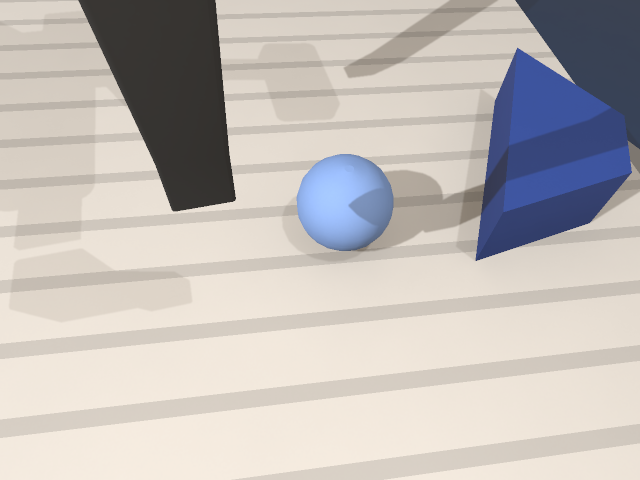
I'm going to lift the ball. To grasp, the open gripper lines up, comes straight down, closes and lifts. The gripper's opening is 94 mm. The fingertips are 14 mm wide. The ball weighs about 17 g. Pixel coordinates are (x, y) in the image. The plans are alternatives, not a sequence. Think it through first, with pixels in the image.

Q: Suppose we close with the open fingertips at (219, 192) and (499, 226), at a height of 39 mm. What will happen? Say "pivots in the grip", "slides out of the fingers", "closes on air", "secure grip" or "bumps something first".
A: Way in: clear.
Between the pads: nothing. They close 6 mm short of it.
Answer: closes on air

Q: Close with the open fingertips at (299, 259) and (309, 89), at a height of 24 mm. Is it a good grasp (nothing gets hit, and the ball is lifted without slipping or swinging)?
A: Way in: clear.
The fingers overlap it by 11 mm from their tips.
They meet a corner or a slope.
That's too steep for friction to hold.
Answer: No.

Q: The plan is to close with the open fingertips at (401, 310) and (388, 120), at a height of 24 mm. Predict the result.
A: Way in: clear.
The fingers overlap it by 11 mm from their tips.
They meet a corner or a slope.
That's too steep for friction to hold.
Answer: It slips out as the fingers close.

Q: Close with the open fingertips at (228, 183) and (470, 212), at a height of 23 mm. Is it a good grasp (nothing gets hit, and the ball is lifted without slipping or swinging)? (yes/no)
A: Way in: a finger hits the trapezoidal plastic block at (502, 212).
Answer: no

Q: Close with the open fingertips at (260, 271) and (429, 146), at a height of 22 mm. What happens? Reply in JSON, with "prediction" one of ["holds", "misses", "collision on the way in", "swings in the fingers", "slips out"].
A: Way in: clear.
The fingers overlap it by 16 mm from their tips.
Width at the pads: 36 mm
Once gripped, the pads press on it about 10° from head-on.
Weight: about 17 g
Center of mass: (344, 202), 4 mm horizontally from the middle of where it's gripped
The pads can hold that.
Answer: {"prediction": "holds"}
